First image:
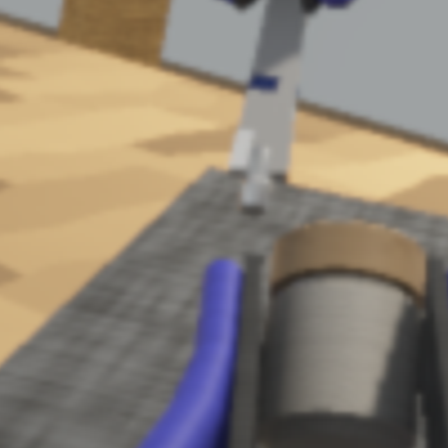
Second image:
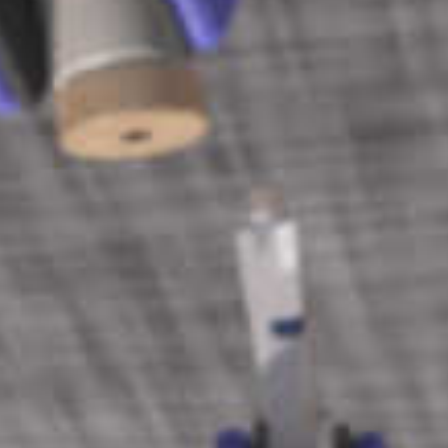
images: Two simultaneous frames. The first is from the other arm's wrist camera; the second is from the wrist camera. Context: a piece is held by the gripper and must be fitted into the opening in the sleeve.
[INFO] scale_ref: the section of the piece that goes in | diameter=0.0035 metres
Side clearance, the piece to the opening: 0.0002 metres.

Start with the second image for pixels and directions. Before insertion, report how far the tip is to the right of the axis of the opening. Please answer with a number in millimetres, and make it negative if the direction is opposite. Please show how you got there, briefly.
Tip at (262, 190), opening at (136, 136)
Gap along the axis ≈ 8.2 mm
Pushed straight in, it lands at (251, 126)
Its miss has a component of 115.1 px to the right
Scale that way ≈ 8.31 px/mm
Offset = 115.1 / 8.31 = 13.9 mm
=> 13.9

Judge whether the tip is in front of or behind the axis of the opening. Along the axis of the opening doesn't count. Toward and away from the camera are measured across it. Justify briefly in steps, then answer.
The second image: tip at (262, 190), opening at (136, 136)
The first image: tip at (252, 210), opening at (349, 253)
Let g be the gap along the axis, d the offset away from the second image's camera, and s the offset to the right in the second image
s ≈ 13.8 mm
In the second image it looks 8.6 mm out along the axis: 0.96 g + 0.28 d - 0.01 s = 8.6
In the first image it looks 4.3 mm out along the axis: 0.91 g - 0.4 d - 0.14 s = 4.3
Solving: g = 8.2 mm, d = 3.1 mm
=> behind

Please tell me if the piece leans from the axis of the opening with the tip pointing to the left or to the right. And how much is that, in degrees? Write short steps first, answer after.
Tip at (262, 190)
30 mm back along its center line: (291, 435)
If it were straight, that would be at (303, 433)
The difference has a component of 12.1 px to the left
At about 8.46 px/mm, that's 12.1 / 8.46 = 1.4 mm
Its back end leans asin(1.4 / 30) = 3° that way, so its tip points to the right
=> right, 3°
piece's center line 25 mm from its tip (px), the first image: (281, 36)
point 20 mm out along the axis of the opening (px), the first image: (361, 103)
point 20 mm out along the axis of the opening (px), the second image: (161, 299)
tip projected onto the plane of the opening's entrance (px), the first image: (245, 272)

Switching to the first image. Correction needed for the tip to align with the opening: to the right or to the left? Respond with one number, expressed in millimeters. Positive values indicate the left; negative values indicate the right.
-11.9

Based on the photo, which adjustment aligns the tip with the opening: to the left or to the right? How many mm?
right, 11.9 mm
